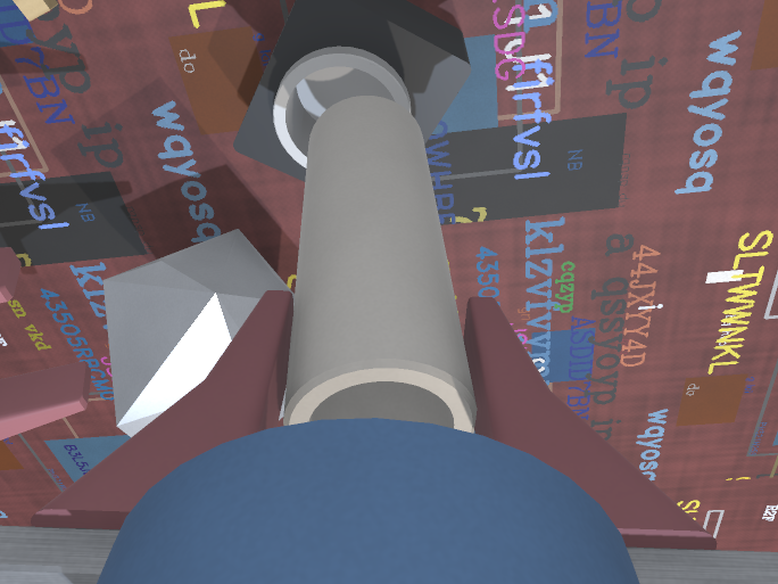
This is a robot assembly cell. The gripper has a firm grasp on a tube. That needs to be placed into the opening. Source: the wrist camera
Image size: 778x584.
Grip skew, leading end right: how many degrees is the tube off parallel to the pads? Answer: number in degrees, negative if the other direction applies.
-4

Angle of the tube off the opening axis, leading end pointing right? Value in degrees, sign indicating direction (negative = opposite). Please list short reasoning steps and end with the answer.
Leading end at [366, 148]
50 mm back along its center line: [372, 255]
If it were straight, that would be at [358, 253]
The difference has a component of 14.0 px right
At about 4.28 px/mm, that's 14.0 / 4.28 = 3.3 mm
Its tail end leans asin(3.3 / 50) = 4° that way, so its leading end points left
Final answer: -4

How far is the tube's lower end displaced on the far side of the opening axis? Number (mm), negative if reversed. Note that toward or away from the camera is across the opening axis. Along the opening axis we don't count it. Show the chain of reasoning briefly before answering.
Leading end at [366, 148], opening at [342, 120]
Gap along the axis ≈ 12.8 mm
Pushed straight in, it lands at [367, 128]
Its miss has a component of 4.4 px away from the camera
Scale that way ≈ 2.9 px/mm
Offset = 4.4 / 2.9 = 1.5 mm
Final answer: +1.5
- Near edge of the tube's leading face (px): [373, 95]
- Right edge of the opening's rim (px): [398, 127]
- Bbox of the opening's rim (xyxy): [285, 66, 398, 169]
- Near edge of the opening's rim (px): [347, 67]
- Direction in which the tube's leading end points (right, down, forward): [-0.04, -0.60, 0.80]
